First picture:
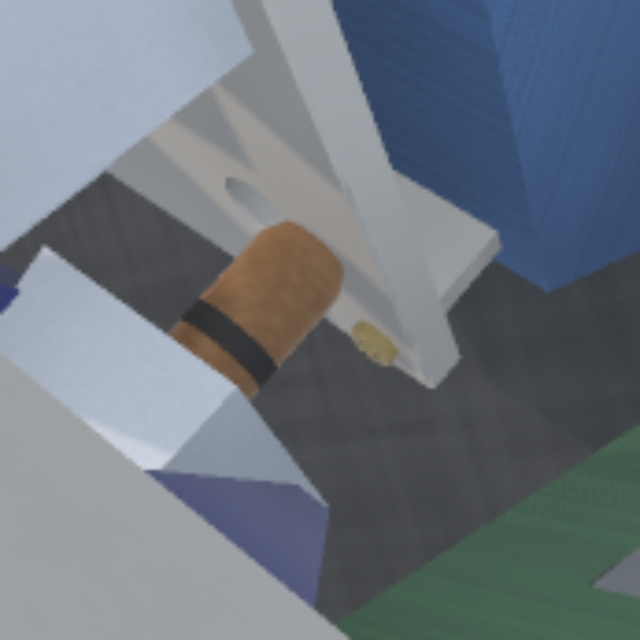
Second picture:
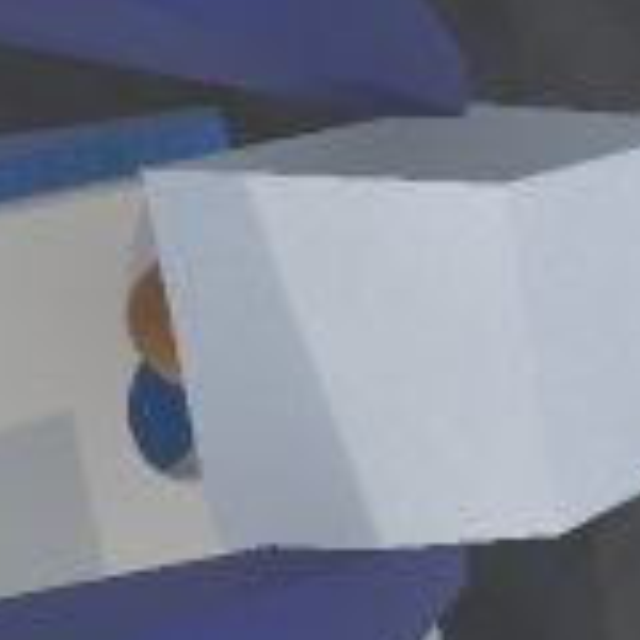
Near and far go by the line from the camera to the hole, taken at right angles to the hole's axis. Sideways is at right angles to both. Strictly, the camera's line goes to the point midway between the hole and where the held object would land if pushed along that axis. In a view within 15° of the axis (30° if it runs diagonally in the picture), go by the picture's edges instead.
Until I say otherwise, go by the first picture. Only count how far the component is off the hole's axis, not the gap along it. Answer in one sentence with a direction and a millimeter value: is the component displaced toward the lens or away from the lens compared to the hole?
It is displaced 4 mm toward the lens.
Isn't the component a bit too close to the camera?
Yes
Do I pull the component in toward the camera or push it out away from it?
Push it out away from the camera, 4 mm.
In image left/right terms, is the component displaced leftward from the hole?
No
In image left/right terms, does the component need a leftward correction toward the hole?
Yes
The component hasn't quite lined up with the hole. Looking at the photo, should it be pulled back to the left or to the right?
It should be pulled back to the left.
